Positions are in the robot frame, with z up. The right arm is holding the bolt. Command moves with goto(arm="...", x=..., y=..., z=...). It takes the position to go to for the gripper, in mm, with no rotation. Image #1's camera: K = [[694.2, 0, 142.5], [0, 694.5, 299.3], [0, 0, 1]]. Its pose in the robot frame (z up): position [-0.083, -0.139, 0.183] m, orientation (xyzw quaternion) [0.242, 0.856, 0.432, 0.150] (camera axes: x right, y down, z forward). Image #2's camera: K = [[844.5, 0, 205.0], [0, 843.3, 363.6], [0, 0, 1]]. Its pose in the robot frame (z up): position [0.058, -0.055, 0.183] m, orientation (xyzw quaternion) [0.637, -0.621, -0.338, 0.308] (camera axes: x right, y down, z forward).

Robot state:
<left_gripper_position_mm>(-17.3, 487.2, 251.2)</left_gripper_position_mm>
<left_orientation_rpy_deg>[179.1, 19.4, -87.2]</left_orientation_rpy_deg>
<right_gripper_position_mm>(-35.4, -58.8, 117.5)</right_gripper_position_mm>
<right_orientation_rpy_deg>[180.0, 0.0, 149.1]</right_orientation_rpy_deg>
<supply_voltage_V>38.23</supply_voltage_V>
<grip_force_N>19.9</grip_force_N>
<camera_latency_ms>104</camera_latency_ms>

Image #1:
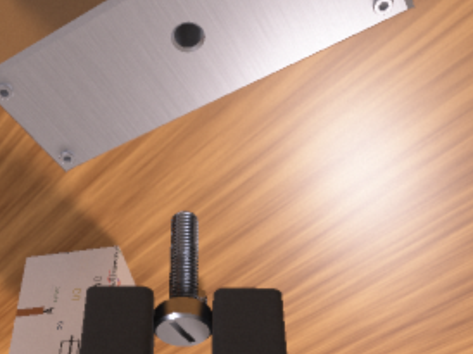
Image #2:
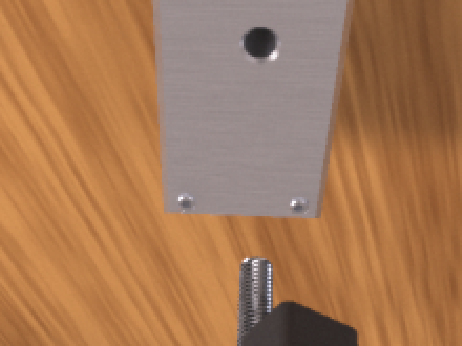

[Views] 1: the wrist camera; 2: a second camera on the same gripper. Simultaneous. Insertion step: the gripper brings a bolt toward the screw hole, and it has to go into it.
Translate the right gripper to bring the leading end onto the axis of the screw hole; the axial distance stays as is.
goto(arm="right", x=-35.4, y=-58.8, z=117.5)

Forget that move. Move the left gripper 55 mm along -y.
goto(arm="left", x=-17.3, y=432.2, z=251.2)
